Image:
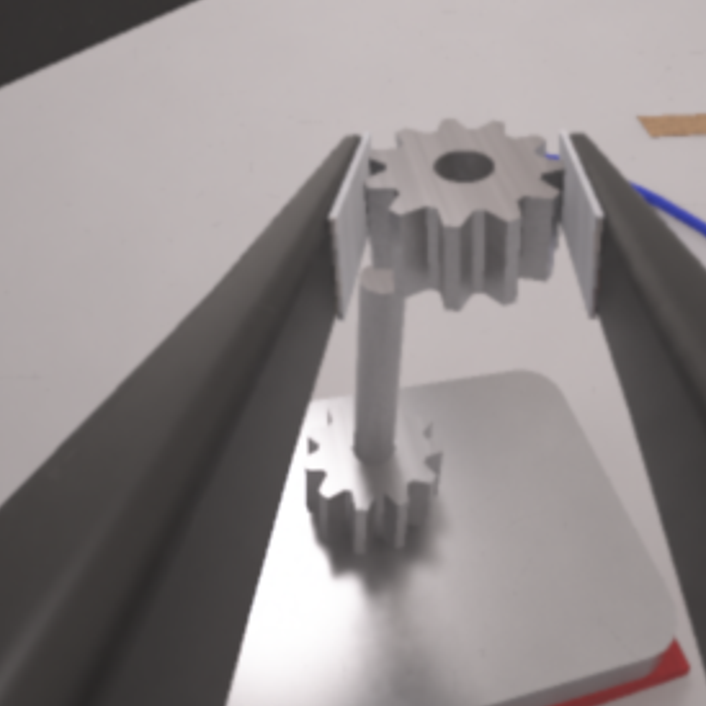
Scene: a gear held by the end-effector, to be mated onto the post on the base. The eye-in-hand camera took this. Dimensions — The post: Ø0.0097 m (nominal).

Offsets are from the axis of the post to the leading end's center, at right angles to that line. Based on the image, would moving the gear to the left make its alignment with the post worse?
No
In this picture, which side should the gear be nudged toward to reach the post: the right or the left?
It should be nudged toward the left.
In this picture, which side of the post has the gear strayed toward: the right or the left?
It has strayed toward the right.
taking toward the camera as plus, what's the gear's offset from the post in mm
+11 mm
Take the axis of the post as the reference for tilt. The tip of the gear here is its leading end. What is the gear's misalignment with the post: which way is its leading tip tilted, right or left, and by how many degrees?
Right, 6 degrees
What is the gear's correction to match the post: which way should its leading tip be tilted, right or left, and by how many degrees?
Left, 6 degrees
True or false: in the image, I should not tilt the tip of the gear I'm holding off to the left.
False
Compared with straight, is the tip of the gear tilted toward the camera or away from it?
The tip is tilted 2° away from the camera.
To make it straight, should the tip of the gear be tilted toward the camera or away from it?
The tip should be tilted 2° toward the camera.
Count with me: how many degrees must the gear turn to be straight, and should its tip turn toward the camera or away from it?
2 degrees, toward the camera.
